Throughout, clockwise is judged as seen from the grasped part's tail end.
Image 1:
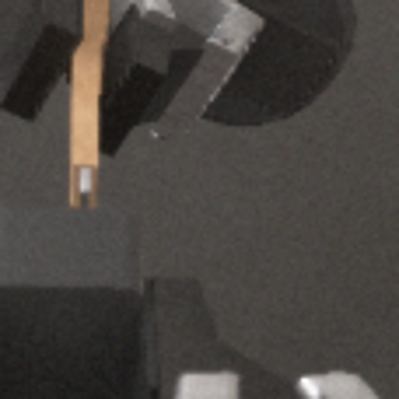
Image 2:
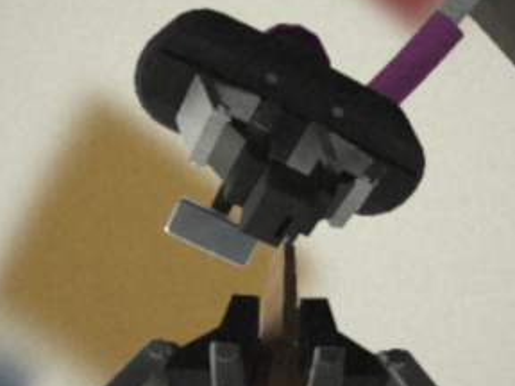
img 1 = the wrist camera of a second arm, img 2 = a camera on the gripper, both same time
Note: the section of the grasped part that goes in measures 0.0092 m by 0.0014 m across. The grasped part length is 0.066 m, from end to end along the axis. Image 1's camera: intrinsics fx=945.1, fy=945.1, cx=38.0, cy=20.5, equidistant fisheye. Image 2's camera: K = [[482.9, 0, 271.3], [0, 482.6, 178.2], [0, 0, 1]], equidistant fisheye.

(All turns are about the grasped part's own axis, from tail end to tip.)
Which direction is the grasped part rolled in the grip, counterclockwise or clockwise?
clockwise

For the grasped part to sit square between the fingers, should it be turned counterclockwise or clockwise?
counterclockwise
